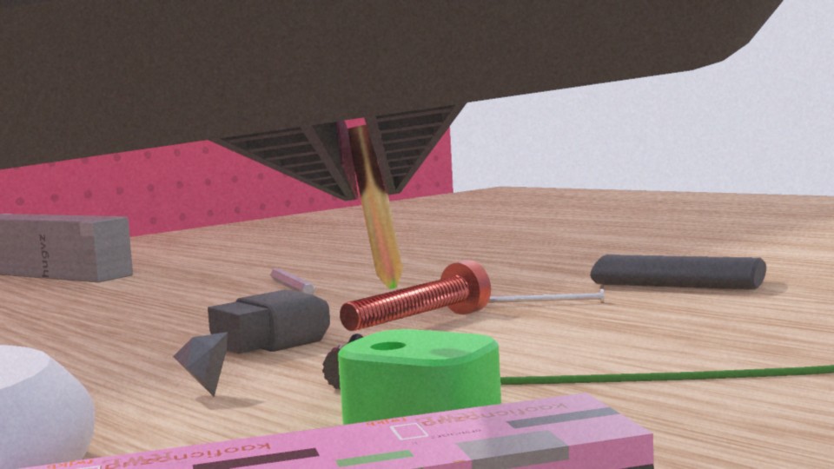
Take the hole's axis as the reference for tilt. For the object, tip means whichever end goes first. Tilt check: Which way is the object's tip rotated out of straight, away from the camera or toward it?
The tip is rotated 4.1° toward the camera.

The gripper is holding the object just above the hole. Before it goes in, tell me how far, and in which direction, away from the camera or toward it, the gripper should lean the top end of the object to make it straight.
4.1 degrees, toward the camera

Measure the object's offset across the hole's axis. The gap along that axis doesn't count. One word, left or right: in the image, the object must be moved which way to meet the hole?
left

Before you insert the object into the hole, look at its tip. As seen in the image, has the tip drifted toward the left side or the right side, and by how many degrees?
The right side, 8.2 degrees

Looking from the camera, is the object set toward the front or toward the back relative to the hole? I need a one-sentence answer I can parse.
It is set toward the back.

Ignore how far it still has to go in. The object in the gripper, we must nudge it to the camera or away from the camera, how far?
To the camera, 2.7 mm.
